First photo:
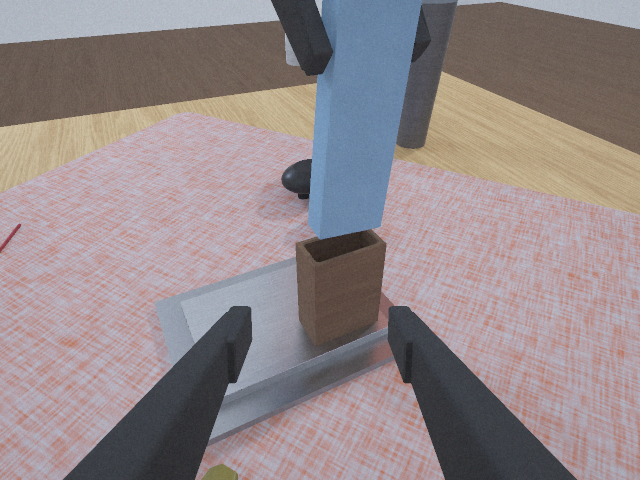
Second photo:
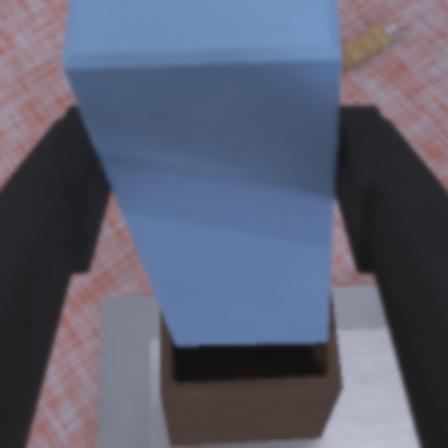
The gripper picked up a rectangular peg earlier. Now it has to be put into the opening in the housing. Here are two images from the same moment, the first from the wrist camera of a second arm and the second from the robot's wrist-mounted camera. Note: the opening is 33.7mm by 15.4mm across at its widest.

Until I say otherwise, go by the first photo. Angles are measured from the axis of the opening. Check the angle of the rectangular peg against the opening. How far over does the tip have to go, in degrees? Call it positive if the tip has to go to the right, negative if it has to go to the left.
+4.0°
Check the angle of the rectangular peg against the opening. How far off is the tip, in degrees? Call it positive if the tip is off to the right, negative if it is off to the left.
-4.0°
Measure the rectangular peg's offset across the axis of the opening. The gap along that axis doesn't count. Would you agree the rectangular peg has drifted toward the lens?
Yes
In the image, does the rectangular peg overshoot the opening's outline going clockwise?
Yes.
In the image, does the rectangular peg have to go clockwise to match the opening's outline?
No.
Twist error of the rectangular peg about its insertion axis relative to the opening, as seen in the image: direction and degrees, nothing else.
clockwise 2.7°
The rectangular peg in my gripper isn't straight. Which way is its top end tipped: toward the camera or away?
Away from the camera.
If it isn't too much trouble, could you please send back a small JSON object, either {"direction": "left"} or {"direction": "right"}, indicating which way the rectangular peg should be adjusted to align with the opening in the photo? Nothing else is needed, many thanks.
{"direction": "left"}
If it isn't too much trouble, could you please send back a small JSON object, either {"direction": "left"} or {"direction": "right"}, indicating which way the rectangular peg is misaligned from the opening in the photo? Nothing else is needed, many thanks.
{"direction": "right"}
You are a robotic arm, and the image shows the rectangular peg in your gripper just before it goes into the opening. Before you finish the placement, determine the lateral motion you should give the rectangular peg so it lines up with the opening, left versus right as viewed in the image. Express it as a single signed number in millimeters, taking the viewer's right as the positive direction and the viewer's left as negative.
-1.2 mm
